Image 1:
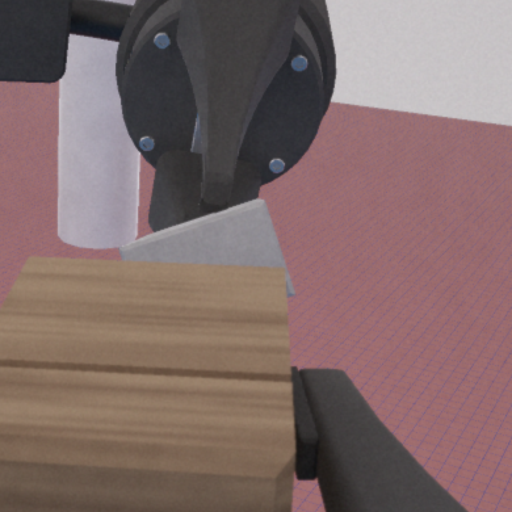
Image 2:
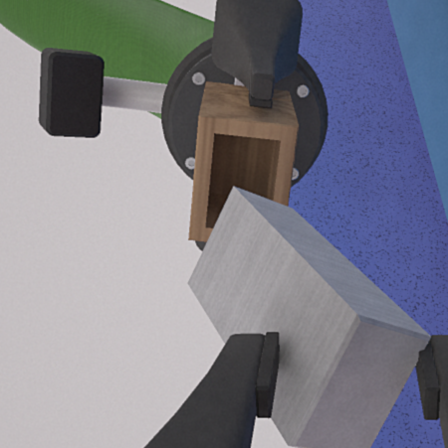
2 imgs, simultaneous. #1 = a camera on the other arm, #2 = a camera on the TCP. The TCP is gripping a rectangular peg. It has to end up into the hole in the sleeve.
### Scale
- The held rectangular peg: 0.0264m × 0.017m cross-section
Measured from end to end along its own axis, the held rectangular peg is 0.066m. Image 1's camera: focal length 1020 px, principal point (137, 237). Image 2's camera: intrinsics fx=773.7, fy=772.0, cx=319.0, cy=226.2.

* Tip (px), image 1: (206, 271)
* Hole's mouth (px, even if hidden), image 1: (155, 345)
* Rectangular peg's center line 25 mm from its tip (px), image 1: (210, 262)
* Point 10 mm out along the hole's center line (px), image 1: (161, 315)
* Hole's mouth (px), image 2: (242, 184)
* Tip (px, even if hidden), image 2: (239, 244)
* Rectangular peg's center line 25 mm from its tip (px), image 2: (276, 288)
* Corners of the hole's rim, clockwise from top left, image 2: (214, 133), (280, 140), (269, 233), (205, 227)
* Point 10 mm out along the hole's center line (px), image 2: (242, 196)
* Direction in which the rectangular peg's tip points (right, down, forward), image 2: [-0.41, -0.37, 0.83]
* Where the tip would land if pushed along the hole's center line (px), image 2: (239, 205)
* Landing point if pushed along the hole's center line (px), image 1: (196, 347)
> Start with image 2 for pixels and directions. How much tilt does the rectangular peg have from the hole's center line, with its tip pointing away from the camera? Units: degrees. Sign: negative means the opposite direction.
-2
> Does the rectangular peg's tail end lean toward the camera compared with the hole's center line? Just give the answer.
No
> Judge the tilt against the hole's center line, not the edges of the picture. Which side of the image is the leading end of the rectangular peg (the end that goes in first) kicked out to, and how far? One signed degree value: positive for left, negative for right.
19°
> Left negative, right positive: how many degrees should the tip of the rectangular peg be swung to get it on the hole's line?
19°
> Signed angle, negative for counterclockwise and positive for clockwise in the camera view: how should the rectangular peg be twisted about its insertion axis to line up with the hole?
-20°
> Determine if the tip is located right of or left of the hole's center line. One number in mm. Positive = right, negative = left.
-1
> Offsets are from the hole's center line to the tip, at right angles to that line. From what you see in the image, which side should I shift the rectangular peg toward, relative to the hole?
The right
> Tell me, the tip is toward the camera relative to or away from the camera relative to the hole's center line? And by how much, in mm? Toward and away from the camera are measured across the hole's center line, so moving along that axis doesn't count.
6 mm away
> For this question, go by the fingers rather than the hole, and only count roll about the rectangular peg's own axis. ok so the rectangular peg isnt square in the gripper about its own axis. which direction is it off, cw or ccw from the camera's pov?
cw
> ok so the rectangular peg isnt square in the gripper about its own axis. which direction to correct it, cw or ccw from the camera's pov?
ccw
